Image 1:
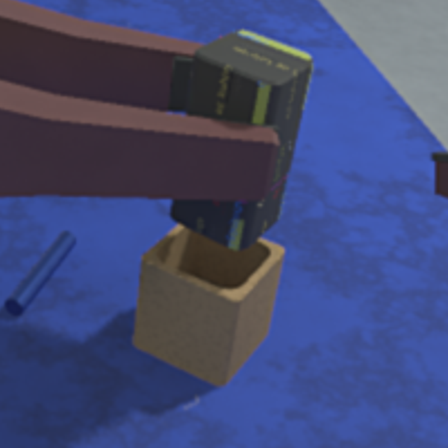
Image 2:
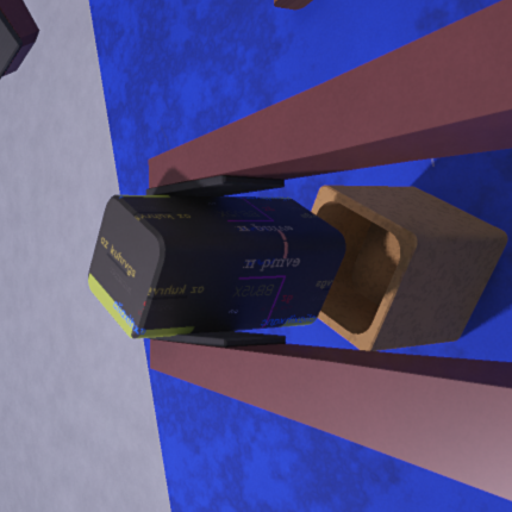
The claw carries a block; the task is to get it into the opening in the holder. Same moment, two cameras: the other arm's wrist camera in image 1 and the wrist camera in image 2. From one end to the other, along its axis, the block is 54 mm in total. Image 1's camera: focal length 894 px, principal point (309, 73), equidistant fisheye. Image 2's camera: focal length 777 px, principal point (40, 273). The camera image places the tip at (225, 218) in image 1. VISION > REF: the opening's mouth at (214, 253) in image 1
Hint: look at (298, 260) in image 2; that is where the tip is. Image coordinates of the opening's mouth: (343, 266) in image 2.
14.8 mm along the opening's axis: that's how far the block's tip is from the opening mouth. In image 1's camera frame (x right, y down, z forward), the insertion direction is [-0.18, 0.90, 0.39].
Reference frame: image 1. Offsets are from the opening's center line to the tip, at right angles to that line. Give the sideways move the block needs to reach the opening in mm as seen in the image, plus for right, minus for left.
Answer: -1.4 mm
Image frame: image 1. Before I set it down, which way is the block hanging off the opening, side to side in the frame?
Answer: Right
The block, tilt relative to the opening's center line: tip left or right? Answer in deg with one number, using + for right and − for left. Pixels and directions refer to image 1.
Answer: -1
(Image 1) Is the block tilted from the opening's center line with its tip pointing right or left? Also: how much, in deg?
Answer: 1° left
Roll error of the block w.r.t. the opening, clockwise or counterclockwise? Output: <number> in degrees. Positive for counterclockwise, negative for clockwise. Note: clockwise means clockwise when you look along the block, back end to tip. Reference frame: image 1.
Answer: -2
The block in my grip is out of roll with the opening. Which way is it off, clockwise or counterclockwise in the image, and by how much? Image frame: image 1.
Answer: Clockwise, by 2°.
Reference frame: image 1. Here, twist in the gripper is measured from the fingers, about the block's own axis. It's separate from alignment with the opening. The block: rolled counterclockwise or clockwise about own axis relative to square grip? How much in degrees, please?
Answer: 31° clockwise
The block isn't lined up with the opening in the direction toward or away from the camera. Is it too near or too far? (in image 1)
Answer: Too near
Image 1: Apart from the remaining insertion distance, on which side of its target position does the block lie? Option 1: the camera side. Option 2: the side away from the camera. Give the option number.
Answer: 1
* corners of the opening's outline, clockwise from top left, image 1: (149, 256), (197, 215), (277, 248), (234, 294)
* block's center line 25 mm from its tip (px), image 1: (238, 146)
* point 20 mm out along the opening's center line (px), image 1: (223, 199)
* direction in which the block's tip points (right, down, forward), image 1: [-0.20, 0.90, 0.40]
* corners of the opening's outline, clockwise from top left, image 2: (323, 194), (407, 242), (363, 342), (289, 287)
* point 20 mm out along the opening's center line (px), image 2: (287, 269)
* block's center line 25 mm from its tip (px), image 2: (221, 262)
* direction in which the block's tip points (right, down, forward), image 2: [0.90, -0.03, 0.43]
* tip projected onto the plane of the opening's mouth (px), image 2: (339, 258)
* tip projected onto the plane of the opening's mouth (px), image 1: (218, 257)
